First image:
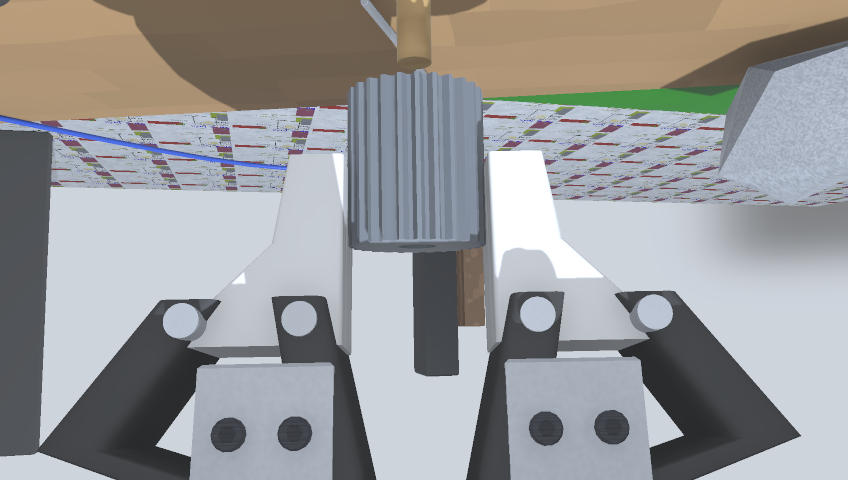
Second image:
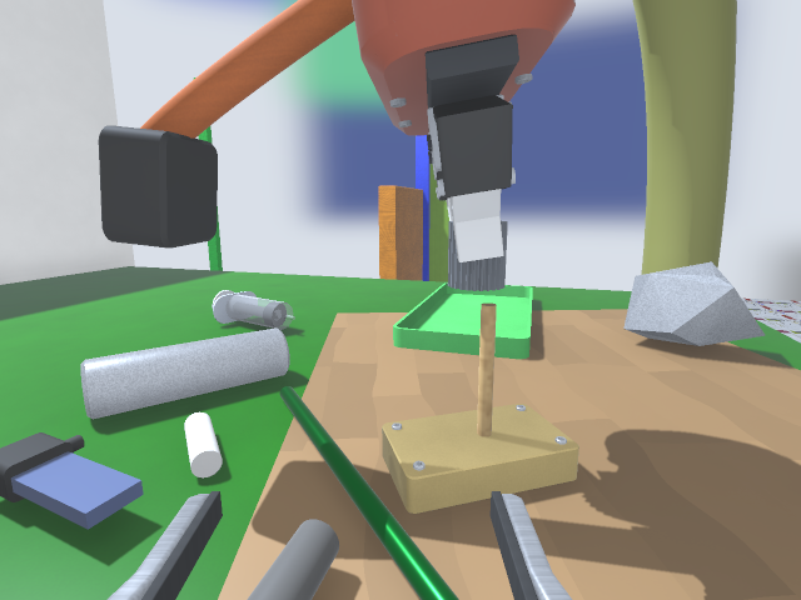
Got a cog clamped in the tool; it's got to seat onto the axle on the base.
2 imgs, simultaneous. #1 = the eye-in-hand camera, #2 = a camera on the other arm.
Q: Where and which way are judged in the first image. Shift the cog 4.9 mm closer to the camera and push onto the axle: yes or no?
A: No. That move goes the wrong way. Move the cog 4.9 mm farther from the camera. Then push it straight on.
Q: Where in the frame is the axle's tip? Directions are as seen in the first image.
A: [414, 63]
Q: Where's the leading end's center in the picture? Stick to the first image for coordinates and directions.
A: [414, 95]
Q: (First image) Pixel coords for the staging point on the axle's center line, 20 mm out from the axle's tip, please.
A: [416, 184]
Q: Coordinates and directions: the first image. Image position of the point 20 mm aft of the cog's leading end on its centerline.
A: [417, 223]
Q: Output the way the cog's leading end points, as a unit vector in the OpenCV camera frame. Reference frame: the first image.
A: [-0.02, -0.99, 0.11]
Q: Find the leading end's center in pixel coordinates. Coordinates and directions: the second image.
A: [476, 285]
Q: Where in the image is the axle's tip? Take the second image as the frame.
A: [488, 304]
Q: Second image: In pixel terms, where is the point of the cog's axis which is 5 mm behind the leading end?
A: [476, 272]
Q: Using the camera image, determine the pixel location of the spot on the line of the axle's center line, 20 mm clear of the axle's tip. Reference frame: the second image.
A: [490, 250]
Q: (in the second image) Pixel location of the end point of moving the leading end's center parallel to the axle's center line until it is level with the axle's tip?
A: [475, 304]
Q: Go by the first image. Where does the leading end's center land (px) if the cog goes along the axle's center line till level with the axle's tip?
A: [414, 51]
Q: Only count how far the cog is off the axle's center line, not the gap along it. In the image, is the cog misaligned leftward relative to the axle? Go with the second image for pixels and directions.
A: Yes
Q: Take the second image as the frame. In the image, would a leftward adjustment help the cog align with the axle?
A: No
